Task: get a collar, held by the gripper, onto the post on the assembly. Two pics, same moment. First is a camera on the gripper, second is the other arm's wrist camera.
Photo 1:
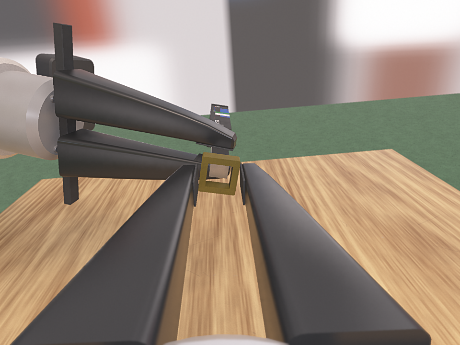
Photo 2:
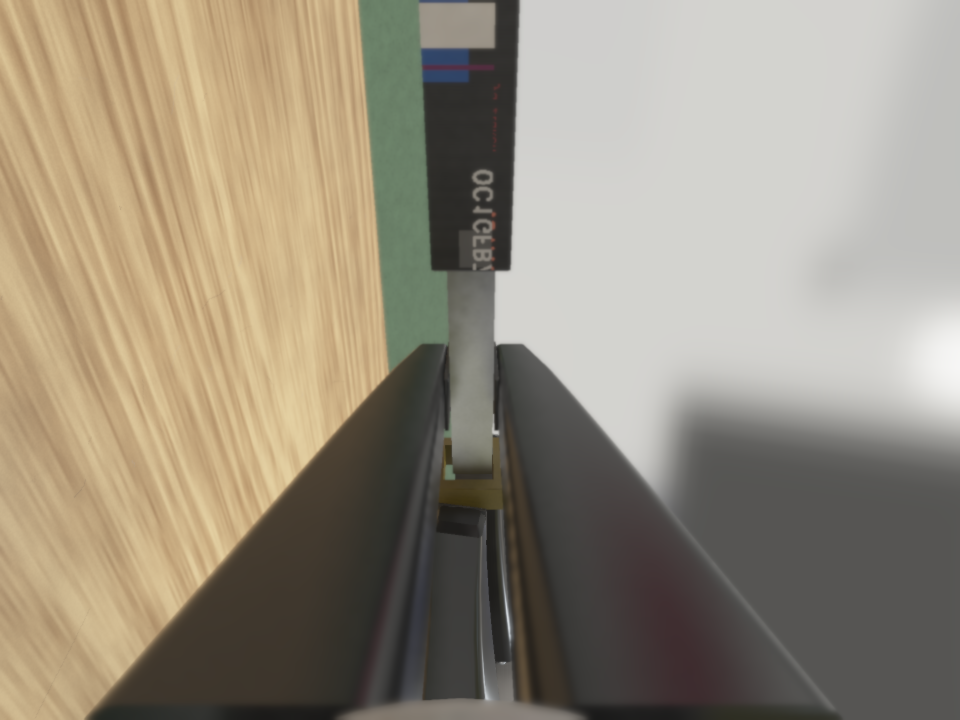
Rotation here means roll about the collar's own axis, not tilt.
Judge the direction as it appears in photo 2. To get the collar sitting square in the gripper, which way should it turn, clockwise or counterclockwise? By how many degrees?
clockwise, 10°

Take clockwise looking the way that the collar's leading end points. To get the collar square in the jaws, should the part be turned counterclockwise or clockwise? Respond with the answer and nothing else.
counterclockwise

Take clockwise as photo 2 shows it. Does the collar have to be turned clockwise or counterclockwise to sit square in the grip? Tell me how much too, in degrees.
clockwise, 10°

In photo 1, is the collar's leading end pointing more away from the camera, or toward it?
away

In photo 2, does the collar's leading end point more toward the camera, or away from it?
toward
